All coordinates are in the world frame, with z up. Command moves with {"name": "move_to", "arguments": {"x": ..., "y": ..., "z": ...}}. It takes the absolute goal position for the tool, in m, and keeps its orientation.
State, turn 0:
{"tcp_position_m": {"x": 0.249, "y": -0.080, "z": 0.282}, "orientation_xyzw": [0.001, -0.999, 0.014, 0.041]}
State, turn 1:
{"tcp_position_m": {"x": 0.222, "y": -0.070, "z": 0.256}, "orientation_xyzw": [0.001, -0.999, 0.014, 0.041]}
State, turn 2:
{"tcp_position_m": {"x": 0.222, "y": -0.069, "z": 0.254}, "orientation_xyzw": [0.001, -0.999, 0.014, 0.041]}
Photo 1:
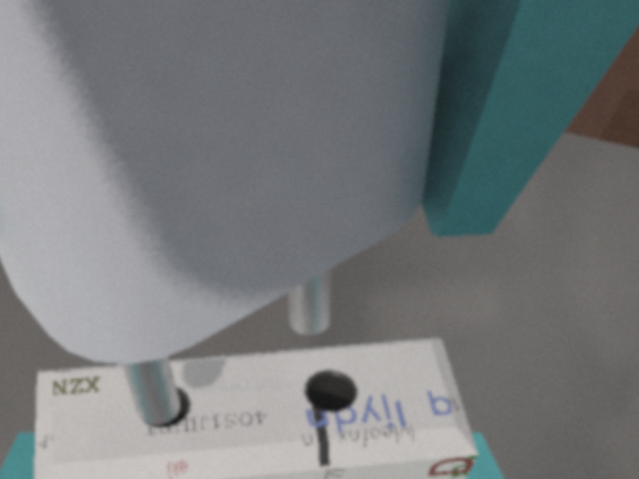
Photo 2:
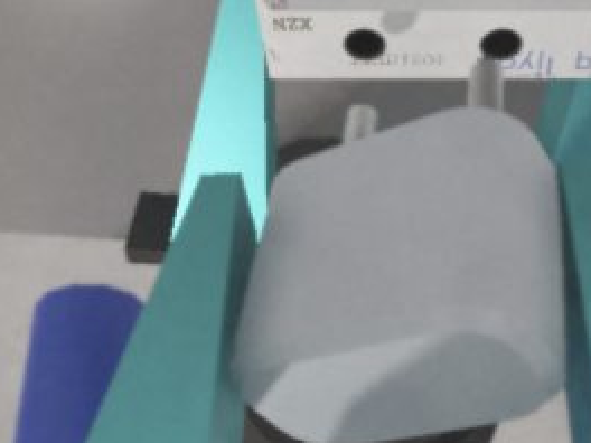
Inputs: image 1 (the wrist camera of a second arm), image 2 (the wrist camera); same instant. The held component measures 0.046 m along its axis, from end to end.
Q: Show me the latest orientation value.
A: [0.001, -0.999, 0.014, 0.041]
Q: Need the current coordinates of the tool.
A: {"x": 0.222, "y": -0.069, "z": 0.254}
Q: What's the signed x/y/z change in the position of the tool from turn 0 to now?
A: {"x": -0.027, "y": 0.011, "z": -0.028}
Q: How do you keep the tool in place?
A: {"name": "move_to", "arguments": {"x": 0.222, "y": -0.069, "z": 0.254}}
